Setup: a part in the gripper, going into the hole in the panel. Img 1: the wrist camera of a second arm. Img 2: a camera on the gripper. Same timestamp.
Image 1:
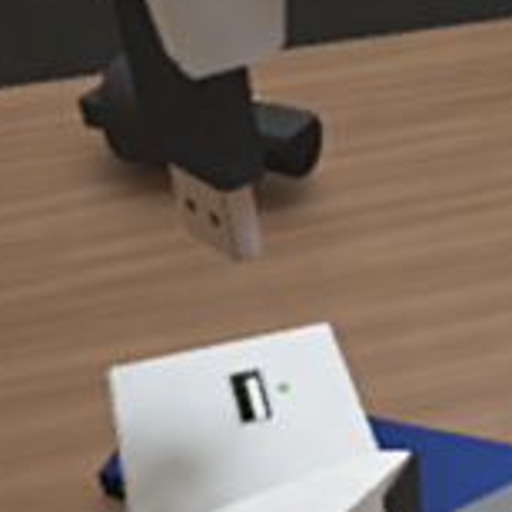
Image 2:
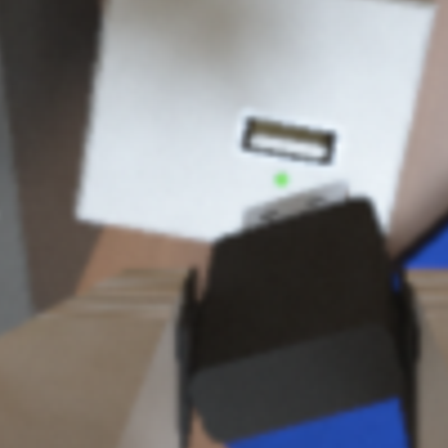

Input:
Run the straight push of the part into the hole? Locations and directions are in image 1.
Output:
Not yet. Turn the part 28 degrees clockwise, as seen from its tail end. Shift the part 1 mm left and 2 mm to the near side. Then guide it straight in.

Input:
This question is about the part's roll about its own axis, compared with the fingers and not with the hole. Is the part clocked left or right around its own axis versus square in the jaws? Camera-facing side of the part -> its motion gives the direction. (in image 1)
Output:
right

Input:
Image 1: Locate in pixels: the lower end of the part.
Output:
x=223, y=241

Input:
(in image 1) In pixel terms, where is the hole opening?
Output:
x=250, y=395

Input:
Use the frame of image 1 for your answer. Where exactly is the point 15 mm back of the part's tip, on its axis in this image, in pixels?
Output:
x=202, y=142

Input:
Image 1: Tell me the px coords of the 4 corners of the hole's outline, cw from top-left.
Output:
x=228, y=375, x=258, y=368, x=273, y=417, x=241, y=424

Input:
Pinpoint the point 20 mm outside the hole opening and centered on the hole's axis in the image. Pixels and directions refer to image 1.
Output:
x=227, y=289

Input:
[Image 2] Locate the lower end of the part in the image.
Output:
x=299, y=211

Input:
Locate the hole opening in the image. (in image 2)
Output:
x=289, y=141

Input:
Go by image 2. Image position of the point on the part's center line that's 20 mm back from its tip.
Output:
x=297, y=270

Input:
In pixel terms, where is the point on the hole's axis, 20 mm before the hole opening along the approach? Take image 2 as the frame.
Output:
x=286, y=183

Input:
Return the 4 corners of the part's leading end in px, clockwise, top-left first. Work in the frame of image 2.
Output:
x=242, y=208, x=344, y=177, x=356, y=214, x=254, y=244

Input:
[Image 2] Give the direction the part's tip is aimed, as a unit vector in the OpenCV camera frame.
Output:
[0.11, -0.33, 0.94]

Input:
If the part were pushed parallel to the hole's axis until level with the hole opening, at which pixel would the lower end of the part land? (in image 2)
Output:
x=300, y=151

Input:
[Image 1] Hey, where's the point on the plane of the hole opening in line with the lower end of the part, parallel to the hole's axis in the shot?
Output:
x=254, y=387

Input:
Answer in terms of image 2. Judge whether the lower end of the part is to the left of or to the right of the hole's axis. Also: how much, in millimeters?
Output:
1 mm right

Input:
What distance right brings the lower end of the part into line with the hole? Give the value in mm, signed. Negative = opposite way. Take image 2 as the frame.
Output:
-1
